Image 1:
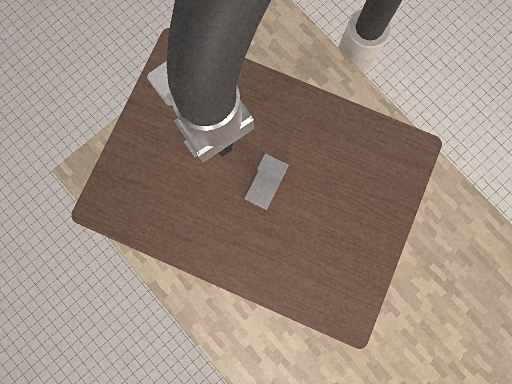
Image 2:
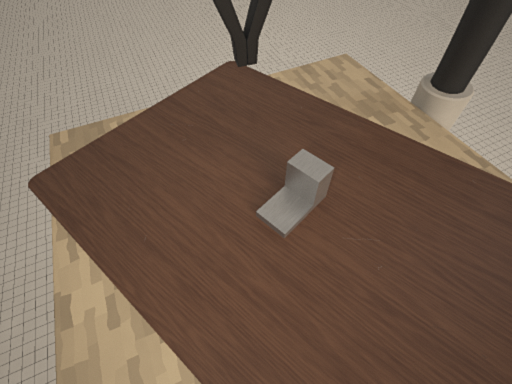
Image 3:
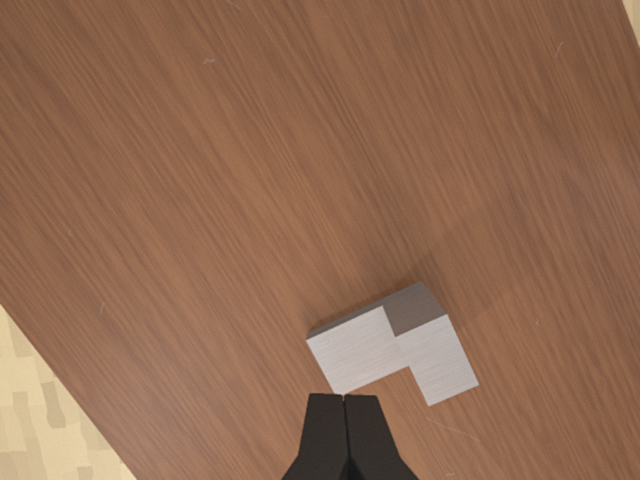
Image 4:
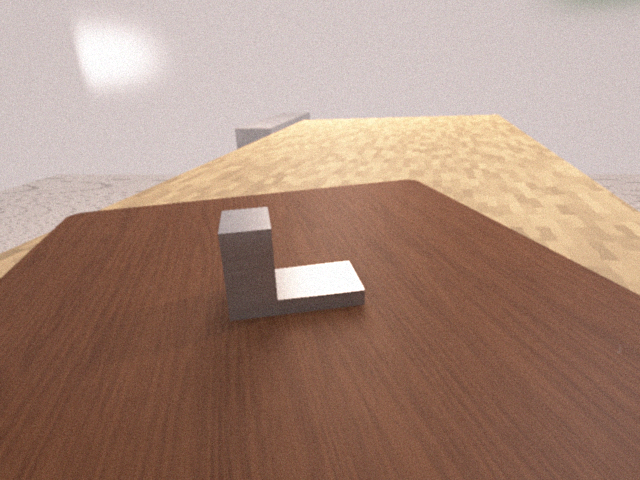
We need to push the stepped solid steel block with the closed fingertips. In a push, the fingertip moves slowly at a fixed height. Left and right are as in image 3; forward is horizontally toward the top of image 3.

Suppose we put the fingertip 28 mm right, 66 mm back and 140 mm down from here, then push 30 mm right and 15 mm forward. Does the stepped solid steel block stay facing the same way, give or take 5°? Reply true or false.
true
